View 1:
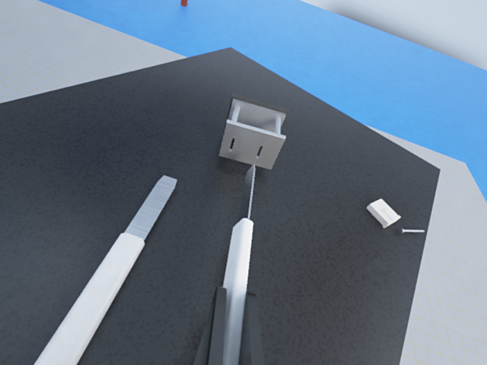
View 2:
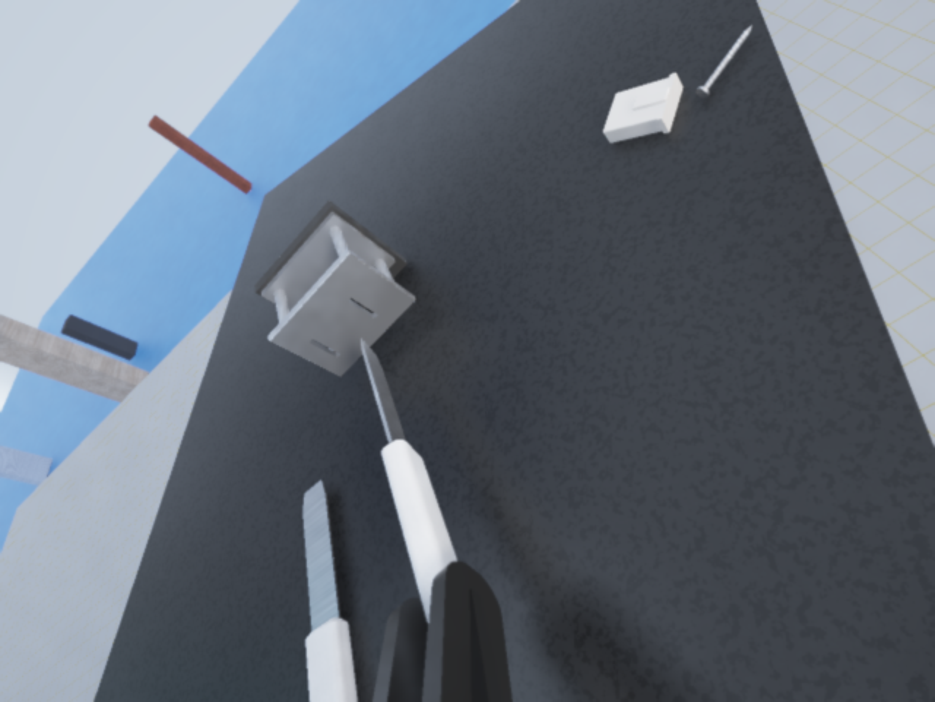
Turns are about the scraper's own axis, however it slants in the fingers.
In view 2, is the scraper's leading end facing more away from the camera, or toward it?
away
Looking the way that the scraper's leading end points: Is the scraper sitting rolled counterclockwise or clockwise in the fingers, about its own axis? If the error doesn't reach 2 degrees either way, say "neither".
clockwise
